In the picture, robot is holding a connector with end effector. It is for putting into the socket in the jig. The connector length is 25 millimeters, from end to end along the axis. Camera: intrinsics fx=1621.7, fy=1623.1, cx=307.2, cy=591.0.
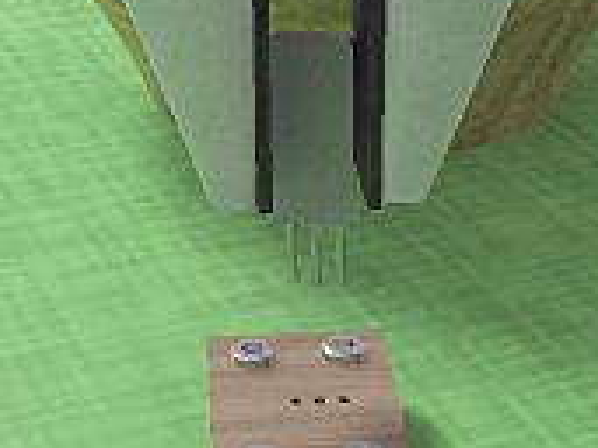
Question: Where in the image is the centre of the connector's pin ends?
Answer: (317, 284)

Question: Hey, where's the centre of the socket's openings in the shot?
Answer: (320, 399)

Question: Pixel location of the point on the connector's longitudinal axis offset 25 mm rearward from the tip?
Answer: (310, 40)

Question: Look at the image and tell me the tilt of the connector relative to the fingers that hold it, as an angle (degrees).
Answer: 5°

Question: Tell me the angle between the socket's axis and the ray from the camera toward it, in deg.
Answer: 58°

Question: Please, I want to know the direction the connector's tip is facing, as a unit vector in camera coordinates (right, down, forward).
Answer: [0.03, 0.83, 0.56]

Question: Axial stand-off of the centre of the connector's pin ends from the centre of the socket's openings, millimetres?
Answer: 11 mm

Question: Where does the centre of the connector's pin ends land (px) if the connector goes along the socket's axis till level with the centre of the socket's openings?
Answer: (318, 378)

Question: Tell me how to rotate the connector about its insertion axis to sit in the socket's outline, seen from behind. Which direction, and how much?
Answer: Counterclockwise, 14 degrees

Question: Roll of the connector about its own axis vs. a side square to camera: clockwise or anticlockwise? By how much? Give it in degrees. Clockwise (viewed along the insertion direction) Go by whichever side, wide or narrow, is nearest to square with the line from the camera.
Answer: clockwise, 10°

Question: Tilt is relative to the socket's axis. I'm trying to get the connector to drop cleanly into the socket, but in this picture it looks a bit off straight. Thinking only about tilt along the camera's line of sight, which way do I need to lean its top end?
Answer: Toward the camera

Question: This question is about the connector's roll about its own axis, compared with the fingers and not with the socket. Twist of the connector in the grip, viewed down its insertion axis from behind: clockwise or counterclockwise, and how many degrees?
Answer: Clockwise 14°

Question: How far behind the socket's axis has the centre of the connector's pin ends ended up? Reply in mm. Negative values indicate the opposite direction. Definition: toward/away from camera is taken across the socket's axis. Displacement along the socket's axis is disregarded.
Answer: 4

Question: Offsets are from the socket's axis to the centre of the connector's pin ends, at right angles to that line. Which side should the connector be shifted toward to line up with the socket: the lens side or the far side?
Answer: the lens side
